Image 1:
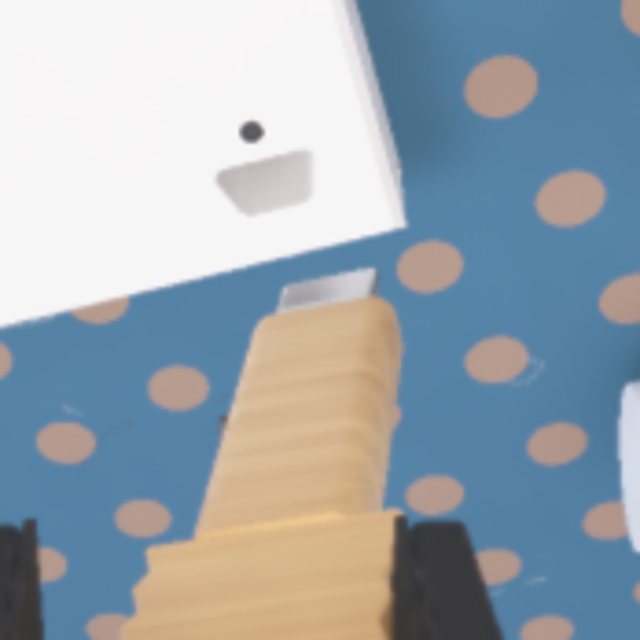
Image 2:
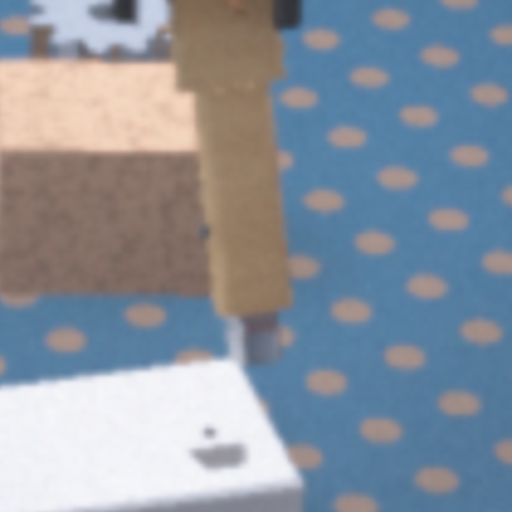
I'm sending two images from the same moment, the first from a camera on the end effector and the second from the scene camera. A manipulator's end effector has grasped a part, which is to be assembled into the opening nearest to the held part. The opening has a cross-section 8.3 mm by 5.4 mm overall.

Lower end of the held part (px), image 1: (336, 302)
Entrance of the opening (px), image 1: (270, 186)
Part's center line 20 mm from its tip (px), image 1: (311, 418)
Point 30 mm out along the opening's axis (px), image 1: (280, 452)
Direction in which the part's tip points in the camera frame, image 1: [0.17, -0.54, 0.82]
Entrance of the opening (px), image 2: (221, 456)
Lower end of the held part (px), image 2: (259, 361)
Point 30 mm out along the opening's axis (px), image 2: (230, 276)
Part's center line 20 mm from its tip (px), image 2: (244, 220)
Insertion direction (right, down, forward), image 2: [0.00, 0.87, 0.49]
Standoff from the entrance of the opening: 15.5 mm
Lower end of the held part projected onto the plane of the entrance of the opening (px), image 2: (254, 453)
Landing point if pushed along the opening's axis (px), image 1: (327, 174)
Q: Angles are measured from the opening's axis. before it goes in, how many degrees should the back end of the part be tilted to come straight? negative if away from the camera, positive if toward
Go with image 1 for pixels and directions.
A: -19°
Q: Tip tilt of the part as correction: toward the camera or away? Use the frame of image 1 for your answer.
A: As correction, the tip should be tilted 19° toward the camera.
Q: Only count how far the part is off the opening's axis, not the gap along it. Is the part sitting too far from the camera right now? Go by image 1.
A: No
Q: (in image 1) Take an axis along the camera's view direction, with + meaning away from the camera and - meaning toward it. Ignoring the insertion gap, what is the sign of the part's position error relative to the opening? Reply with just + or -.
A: -
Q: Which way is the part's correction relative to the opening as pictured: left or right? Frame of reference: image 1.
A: Left
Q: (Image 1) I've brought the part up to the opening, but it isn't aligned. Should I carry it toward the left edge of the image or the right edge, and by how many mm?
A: The left edge, 4.7 mm
